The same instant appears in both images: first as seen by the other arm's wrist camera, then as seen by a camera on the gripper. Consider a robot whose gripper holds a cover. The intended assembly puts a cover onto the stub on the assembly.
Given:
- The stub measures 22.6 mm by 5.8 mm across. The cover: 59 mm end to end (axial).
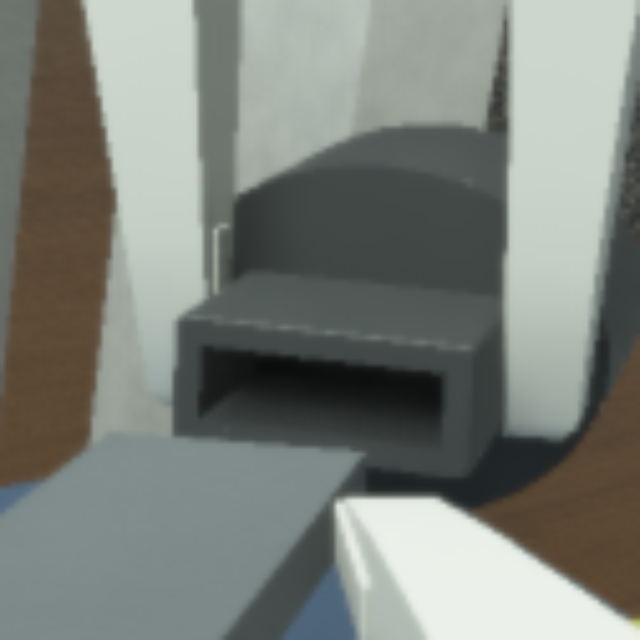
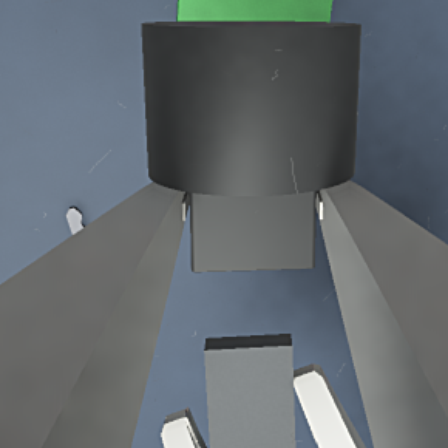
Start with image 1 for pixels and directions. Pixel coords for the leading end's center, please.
(319, 397)
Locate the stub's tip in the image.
(235, 474)
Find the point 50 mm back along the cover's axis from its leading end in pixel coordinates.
(427, 294)
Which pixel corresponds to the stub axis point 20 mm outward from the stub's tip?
(290, 417)
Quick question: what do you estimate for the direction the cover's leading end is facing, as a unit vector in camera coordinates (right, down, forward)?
[-0.28, 0.18, -0.94]
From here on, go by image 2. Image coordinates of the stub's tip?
(248, 341)
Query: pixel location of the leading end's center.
(252, 259)
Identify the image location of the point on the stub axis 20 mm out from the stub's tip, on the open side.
(245, 269)
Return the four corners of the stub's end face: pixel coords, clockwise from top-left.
(205, 338), (290, 333), (292, 345), (204, 350)
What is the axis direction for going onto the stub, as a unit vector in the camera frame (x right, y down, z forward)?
[0.03, 0.99, 0.16]
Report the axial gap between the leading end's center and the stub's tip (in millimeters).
23.3 mm
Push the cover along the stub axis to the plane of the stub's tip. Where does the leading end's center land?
(256, 344)
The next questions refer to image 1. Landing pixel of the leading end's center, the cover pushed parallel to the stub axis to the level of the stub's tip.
(258, 461)
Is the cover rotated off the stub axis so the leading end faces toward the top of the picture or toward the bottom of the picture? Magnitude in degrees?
down, 1°
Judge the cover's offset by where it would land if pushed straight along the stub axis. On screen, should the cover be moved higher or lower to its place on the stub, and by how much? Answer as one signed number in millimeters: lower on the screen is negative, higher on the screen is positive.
-1.3 mm
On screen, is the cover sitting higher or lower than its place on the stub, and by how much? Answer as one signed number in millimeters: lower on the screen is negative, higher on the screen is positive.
+1.3 mm
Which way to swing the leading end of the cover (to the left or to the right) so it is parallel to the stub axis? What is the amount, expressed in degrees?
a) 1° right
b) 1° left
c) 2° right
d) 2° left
c
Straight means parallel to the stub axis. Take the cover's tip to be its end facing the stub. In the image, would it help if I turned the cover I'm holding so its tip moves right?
Yes
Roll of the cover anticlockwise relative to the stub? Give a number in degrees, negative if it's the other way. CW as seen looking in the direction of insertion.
2
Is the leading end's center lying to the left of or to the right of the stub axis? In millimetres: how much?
right, 2.1 mm
